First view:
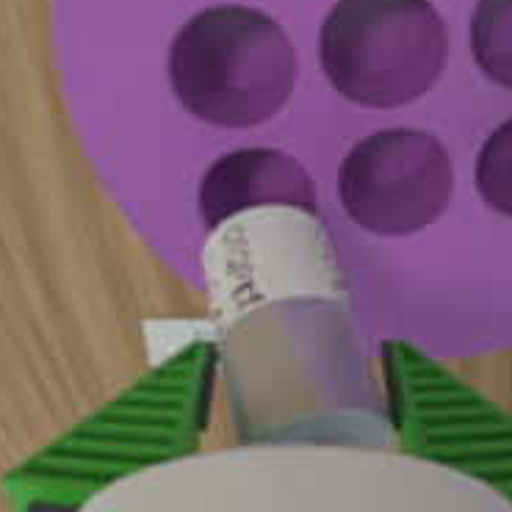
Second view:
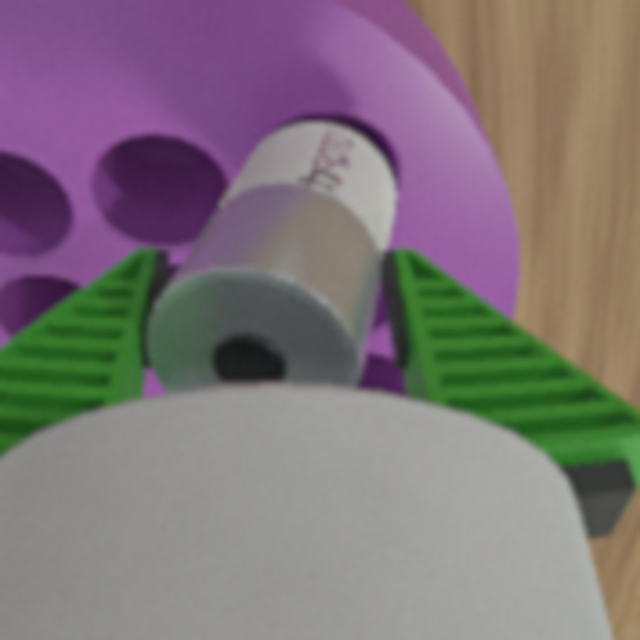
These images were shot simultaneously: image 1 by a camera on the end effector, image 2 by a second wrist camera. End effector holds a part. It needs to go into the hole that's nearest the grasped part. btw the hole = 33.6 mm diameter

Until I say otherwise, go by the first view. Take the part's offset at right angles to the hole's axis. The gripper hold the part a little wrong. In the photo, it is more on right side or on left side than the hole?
Right side
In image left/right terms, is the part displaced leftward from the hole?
No
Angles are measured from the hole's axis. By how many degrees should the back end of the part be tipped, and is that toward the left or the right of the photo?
13°, toward the left.
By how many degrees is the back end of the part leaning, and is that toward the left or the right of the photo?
13°, toward the right.
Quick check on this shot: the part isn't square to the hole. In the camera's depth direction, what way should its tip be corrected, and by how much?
Away from the camera, 10°
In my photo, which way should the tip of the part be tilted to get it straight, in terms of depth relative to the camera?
Away from the camera
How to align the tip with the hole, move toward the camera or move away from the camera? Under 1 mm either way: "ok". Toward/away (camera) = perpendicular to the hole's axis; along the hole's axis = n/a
Toward
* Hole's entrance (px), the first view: [258, 204]
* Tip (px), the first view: [265, 252]
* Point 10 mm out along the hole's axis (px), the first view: [256, 221]
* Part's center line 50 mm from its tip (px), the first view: [306, 411]
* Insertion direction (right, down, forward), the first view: [0.01, -0.44, 0.90]
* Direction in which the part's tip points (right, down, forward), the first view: [-0.20, -0.60, 0.77]
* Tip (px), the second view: [318, 194]
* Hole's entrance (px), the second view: [325, 177]
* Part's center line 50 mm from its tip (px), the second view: [266, 323]
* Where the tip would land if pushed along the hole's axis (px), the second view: [315, 154]
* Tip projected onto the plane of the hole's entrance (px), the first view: [267, 223]
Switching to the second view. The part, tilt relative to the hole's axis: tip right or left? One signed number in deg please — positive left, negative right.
-11
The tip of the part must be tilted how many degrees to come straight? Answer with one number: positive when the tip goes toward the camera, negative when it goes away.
+13°
